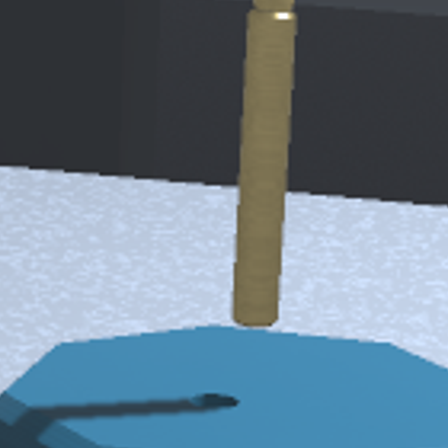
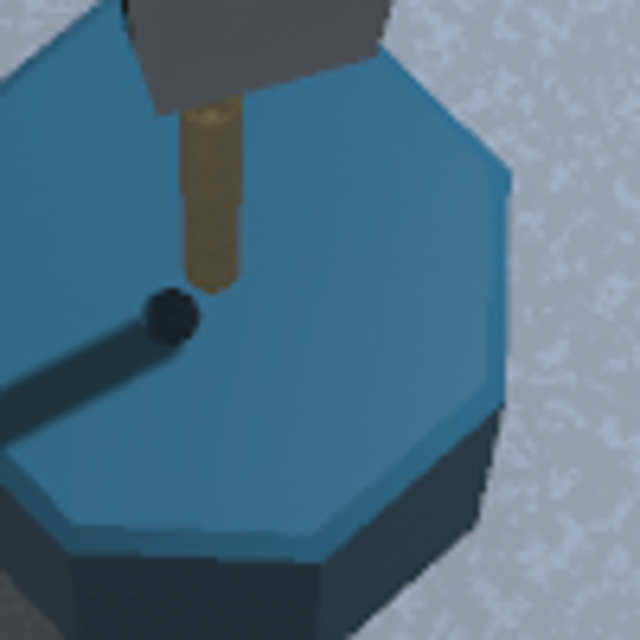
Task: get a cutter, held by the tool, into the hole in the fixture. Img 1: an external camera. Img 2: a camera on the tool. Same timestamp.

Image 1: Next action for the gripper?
Shift the cutter 3.8 mm to the left. Then slide it straight in.
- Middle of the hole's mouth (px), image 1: (214, 401)
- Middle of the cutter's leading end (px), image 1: (254, 322)
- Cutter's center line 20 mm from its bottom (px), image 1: (265, 132)
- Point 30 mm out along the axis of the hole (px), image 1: (227, 117)
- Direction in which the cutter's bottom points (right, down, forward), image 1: [-0.05, 0.94, 0.32]
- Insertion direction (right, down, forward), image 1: [-0.04, 0.94, 0.32]
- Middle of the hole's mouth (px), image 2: (170, 316)
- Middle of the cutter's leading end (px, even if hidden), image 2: (211, 269)
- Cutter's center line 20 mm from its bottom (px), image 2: (211, 166)
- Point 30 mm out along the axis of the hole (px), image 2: (160, 168)
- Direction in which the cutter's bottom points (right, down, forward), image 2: [0.00, 0.30, 0.95]
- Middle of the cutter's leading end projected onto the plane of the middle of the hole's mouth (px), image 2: (213, 308)
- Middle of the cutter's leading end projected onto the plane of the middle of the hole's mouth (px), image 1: (250, 402)
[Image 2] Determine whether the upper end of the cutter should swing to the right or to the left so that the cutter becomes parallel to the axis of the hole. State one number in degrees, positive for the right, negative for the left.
-1
